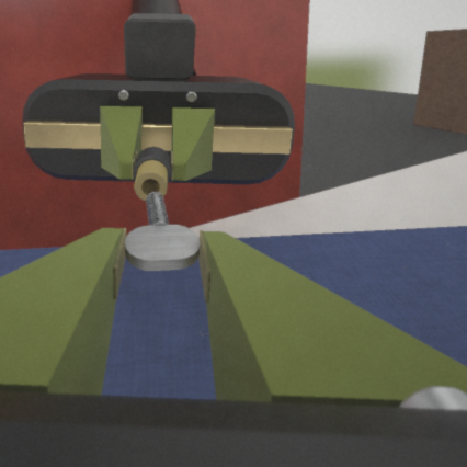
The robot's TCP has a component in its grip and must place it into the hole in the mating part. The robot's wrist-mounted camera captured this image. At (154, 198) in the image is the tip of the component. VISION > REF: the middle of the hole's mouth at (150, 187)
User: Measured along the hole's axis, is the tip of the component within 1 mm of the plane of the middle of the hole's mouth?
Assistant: No
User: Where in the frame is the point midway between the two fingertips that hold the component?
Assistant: (162, 242)
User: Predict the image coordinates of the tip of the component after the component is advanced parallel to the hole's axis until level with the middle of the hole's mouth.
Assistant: (156, 183)
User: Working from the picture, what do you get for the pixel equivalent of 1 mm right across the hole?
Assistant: 3.1
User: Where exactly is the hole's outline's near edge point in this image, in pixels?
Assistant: (151, 178)
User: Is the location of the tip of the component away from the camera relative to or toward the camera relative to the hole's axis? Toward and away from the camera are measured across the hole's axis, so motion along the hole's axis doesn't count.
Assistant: Toward
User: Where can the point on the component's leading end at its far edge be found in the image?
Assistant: (153, 206)
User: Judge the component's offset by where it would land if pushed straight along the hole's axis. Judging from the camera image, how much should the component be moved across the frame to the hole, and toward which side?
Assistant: 1.6 mm toward the left
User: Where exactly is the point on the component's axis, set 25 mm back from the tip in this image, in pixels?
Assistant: (164, 262)
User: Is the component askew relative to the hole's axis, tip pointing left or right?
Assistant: Left
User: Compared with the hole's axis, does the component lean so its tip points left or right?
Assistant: Left
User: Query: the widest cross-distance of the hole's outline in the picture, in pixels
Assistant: 19 px
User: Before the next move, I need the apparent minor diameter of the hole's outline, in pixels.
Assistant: 17 px
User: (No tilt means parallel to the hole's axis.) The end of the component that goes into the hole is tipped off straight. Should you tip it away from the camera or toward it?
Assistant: away
